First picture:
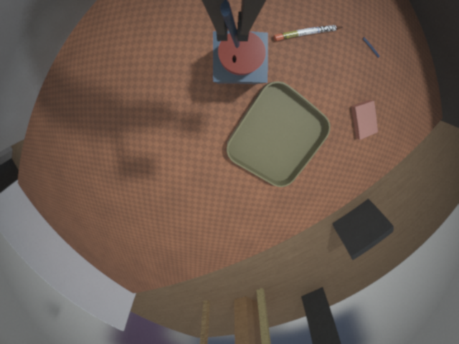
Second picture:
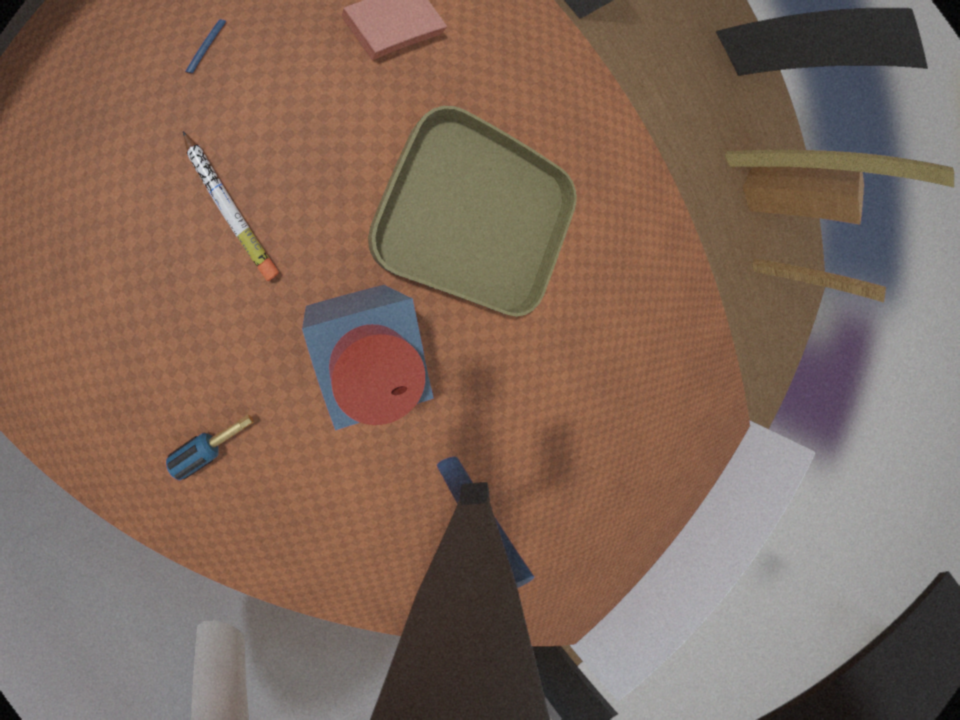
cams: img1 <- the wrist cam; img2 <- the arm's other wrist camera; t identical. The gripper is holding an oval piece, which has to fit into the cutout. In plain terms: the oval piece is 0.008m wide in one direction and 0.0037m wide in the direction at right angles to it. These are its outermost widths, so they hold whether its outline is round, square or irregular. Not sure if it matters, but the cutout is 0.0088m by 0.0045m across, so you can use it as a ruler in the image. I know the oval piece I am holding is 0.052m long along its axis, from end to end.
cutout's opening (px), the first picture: (234, 58)
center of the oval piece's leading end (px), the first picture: (237, 42)
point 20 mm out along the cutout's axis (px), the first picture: (234, 55)
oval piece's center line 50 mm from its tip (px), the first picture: (226, 9)
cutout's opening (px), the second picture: (399, 390)
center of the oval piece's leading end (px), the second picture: (447, 461)
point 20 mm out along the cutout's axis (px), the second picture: (409, 406)
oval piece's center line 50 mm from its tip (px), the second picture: (517, 578)
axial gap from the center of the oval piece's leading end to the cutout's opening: 68.4 mm
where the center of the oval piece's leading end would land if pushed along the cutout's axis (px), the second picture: (399, 390)
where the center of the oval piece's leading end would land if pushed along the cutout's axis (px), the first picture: (234, 59)
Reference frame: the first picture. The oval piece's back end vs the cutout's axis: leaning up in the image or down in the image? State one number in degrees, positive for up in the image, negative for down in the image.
2
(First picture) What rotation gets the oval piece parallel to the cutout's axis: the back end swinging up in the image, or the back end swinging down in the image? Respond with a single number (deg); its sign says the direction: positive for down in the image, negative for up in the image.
2
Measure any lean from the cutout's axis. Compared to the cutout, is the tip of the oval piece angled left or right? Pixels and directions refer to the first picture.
Right.
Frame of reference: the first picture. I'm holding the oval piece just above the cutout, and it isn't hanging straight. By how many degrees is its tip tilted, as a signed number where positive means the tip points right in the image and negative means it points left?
7°
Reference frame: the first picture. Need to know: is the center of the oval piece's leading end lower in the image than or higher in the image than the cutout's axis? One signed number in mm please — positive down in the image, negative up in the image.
0.1
